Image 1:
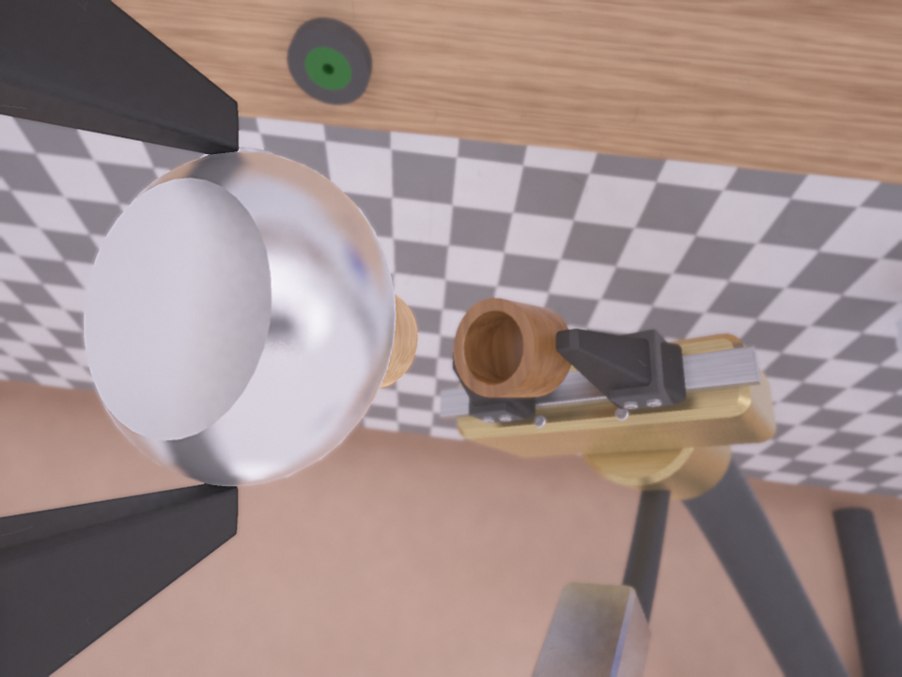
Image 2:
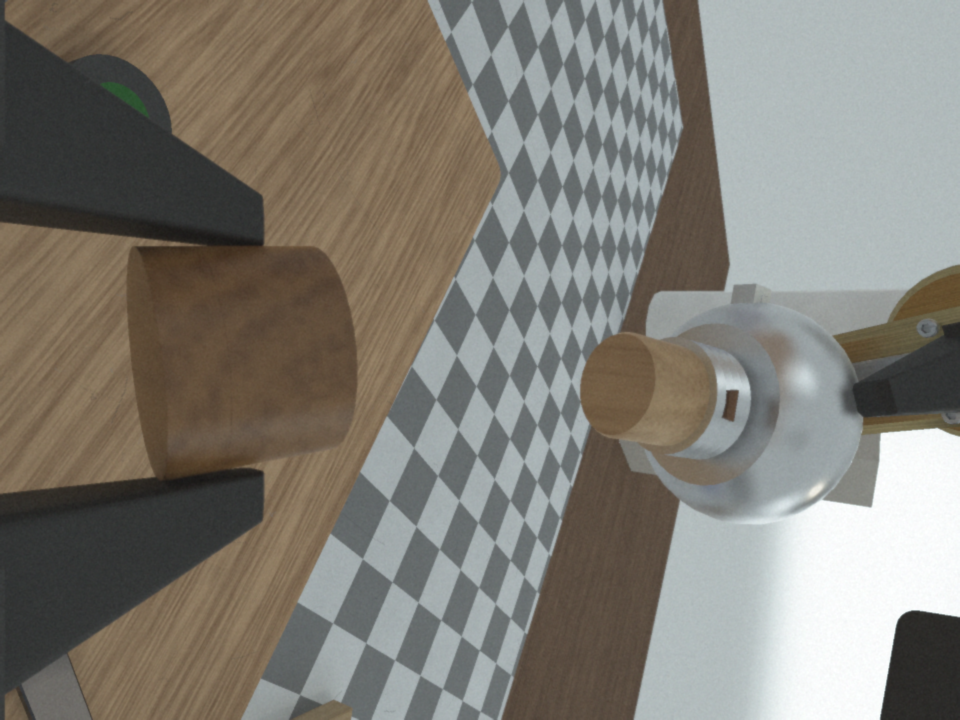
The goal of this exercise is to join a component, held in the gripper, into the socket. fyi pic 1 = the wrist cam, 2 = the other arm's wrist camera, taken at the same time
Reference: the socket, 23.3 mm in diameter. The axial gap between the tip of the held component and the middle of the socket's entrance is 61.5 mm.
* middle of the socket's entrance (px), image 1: (491, 347)
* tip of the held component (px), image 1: (376, 339)
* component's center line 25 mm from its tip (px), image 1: (306, 328)
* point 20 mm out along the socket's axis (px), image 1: (450, 343)
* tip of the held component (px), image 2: (615, 383)
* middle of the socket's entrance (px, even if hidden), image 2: (315, 348)
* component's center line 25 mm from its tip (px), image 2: (694, 401)
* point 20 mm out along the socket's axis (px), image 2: (425, 338)
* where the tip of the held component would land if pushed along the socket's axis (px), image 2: (332, 432)
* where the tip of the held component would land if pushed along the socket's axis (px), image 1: (526, 353)
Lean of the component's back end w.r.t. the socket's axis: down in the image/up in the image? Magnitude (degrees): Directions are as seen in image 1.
up, 2°
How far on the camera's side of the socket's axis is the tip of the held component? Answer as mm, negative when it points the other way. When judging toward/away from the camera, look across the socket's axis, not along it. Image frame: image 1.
+13.4
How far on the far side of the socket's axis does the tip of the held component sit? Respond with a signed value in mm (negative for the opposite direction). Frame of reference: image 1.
-13.4
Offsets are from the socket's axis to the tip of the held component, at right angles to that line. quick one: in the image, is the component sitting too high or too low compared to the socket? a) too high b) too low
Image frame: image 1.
b
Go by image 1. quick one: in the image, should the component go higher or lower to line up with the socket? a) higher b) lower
a
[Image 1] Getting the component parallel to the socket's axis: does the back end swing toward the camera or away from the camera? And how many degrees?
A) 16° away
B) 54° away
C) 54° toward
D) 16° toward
A
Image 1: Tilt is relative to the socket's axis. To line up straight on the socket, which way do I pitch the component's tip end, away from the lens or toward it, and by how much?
Toward the lens, 16°
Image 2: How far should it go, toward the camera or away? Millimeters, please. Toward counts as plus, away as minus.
-2.8 mm
